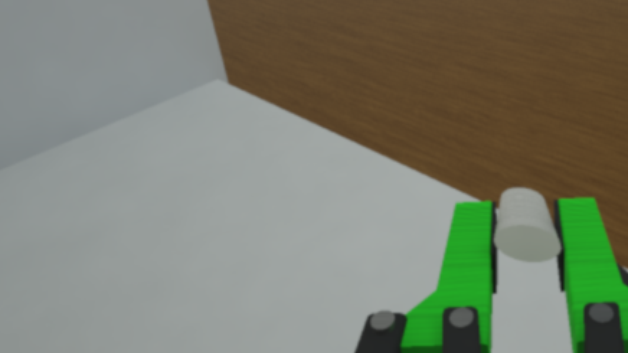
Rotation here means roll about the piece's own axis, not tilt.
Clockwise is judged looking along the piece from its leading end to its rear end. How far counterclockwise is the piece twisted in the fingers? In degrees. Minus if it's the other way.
10
